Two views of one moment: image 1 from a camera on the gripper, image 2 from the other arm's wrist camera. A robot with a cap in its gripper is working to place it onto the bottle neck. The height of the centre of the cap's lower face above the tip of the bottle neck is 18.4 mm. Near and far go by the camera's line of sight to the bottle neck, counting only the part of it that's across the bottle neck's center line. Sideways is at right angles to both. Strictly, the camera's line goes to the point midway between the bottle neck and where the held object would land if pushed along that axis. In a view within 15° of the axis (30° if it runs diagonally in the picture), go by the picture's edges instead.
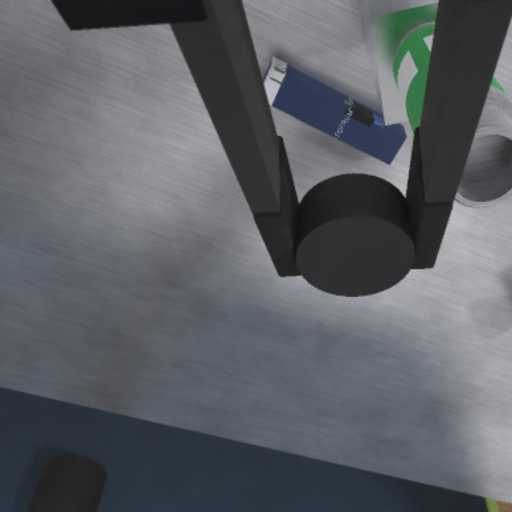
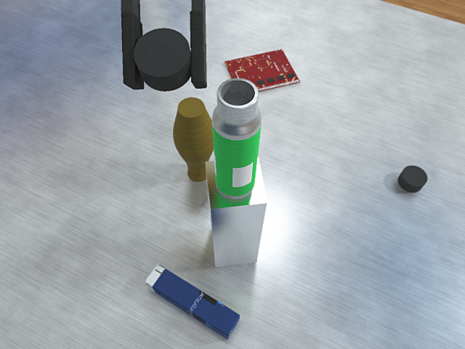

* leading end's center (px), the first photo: (352, 216)
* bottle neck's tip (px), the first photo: (486, 169)
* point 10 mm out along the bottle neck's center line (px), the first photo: (496, 186)
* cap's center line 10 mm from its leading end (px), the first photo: (354, 247)
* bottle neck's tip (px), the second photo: (237, 92)
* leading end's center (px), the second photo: (166, 68)
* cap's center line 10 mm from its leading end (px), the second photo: (163, 56)
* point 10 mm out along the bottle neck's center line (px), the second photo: (238, 79)
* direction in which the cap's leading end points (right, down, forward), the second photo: [0.02, 0.30, 0.95]
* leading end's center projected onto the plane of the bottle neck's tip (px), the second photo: (171, 93)
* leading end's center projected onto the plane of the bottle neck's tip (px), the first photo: (349, 182)
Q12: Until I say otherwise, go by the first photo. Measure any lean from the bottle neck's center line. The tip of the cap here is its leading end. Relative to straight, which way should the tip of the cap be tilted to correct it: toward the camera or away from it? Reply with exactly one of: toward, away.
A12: away
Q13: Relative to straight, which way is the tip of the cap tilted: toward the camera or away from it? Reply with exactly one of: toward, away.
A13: toward
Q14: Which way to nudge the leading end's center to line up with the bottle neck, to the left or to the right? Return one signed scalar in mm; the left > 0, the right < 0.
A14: -35
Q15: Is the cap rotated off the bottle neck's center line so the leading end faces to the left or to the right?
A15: right
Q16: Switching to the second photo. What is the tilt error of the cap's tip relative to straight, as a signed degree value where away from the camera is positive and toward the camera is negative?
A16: +14°
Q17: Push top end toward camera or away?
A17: away
